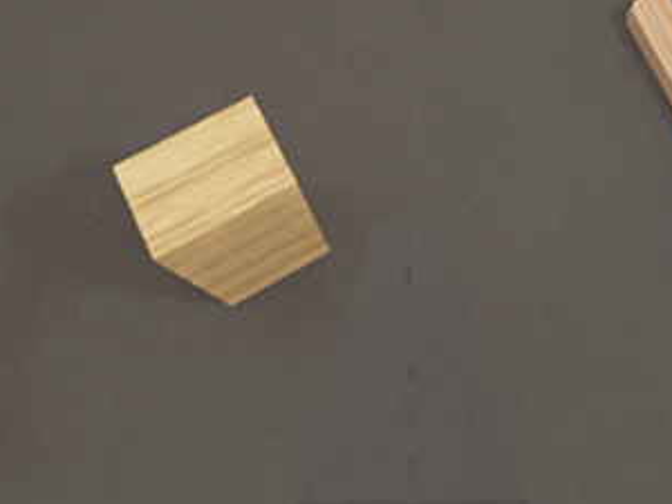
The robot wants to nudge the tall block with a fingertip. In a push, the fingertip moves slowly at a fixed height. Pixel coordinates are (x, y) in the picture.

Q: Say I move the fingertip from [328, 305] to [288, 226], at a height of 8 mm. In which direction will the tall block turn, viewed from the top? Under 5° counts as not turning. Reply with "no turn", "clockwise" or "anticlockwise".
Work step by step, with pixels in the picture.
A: In the picture, it goes mostly up.
The center of mass is at [240, 215]. Projected to the push's height, it's at [262, 241].
The push's line passes right of the center of mass.
Pushing up, right of the center of mass, turns it counterclockwise.
Answer: anticlockwise
